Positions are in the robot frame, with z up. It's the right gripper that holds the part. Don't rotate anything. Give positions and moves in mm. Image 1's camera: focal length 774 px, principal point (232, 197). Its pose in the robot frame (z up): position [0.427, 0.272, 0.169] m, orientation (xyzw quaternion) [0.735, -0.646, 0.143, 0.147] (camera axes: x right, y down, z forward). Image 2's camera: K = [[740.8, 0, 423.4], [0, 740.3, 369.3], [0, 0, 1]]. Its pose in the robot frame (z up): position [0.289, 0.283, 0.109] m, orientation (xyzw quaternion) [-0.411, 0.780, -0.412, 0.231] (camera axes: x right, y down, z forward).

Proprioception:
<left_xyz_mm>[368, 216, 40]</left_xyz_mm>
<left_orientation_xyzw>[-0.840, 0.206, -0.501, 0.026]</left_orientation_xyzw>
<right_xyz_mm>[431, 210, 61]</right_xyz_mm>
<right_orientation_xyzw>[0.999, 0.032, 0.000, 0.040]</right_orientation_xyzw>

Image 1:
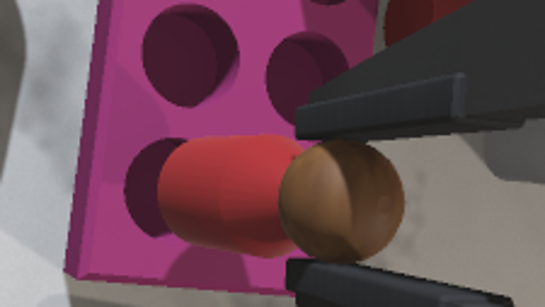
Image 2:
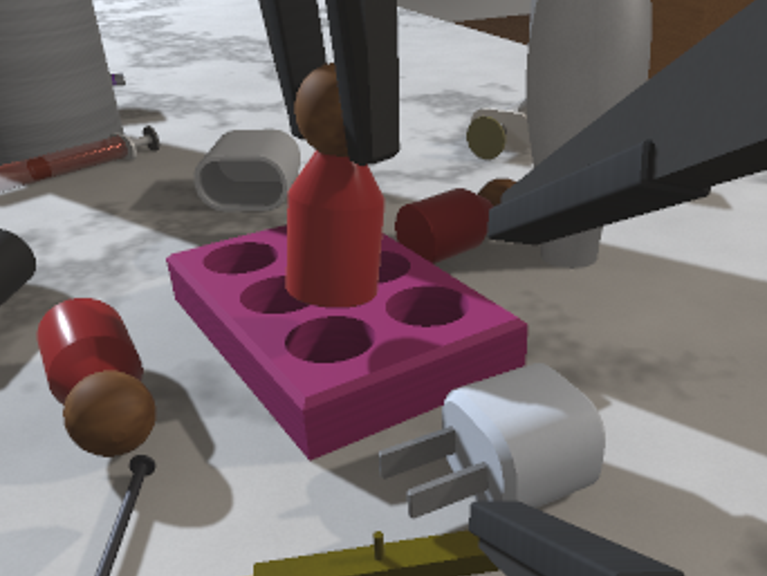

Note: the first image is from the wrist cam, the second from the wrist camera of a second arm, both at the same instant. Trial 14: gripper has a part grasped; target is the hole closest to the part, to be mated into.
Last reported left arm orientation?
[-0.840, 0.206, -0.501, 0.026]

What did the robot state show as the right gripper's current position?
[431, 210, 61]

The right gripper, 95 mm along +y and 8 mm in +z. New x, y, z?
[431, 305, 69]

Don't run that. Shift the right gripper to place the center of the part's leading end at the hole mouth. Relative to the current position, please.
[0, 2, -12]
